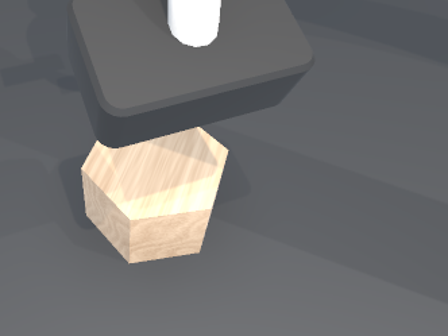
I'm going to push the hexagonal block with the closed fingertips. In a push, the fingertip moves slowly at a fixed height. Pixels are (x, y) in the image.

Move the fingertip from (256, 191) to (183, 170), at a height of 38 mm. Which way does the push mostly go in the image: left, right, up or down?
left

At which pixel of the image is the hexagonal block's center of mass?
(154, 184)

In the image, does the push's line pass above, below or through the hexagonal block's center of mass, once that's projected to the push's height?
Through it

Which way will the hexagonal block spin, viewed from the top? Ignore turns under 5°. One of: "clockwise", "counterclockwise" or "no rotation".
no rotation
